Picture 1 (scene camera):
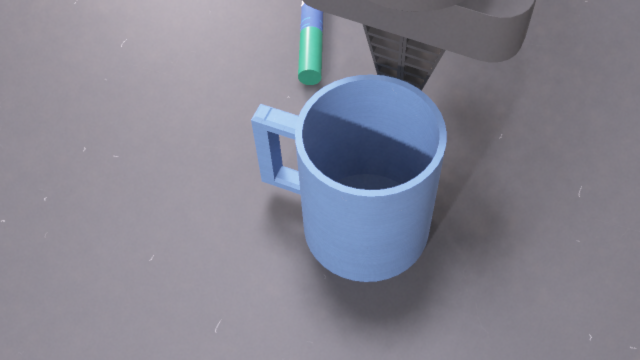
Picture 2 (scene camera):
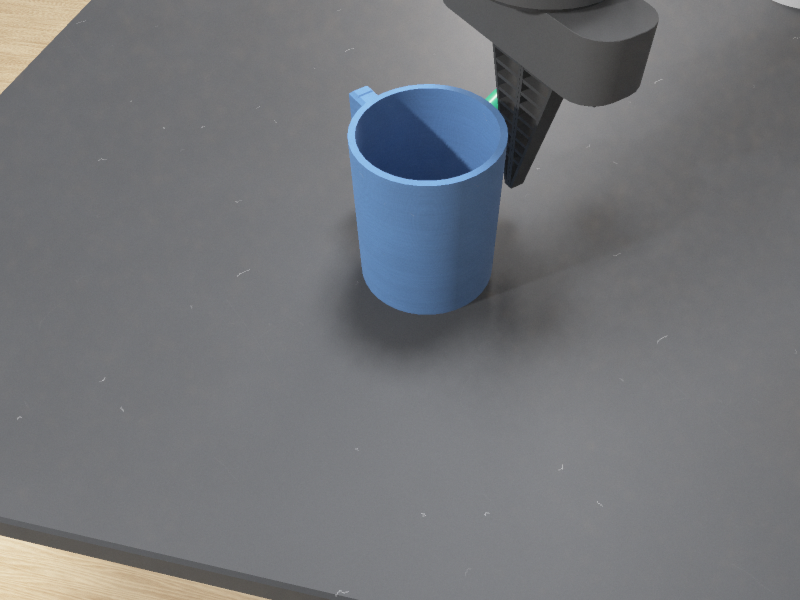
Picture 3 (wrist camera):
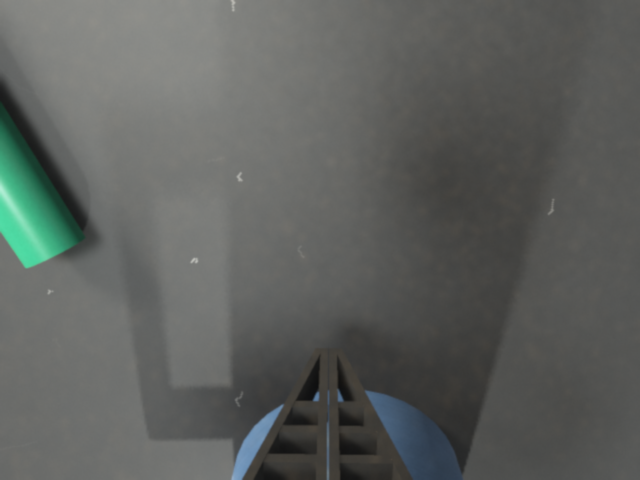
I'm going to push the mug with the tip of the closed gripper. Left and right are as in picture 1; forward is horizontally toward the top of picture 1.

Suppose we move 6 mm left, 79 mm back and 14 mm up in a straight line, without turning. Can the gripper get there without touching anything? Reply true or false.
false
